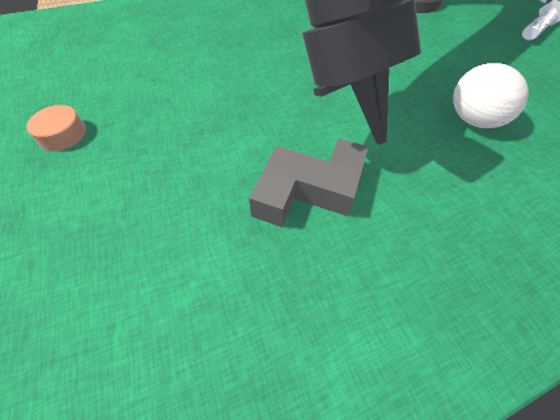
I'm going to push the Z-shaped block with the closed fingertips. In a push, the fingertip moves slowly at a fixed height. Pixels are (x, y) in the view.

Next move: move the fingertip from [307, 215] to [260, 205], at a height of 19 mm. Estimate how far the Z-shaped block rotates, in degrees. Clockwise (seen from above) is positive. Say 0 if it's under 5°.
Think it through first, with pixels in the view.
In the view, it goes mostly left.
The center of mass is at [311, 180].
The push's line passes below the center of mass.
Pushing left, below the center of mass, turns it clockwise.
Answer: 26
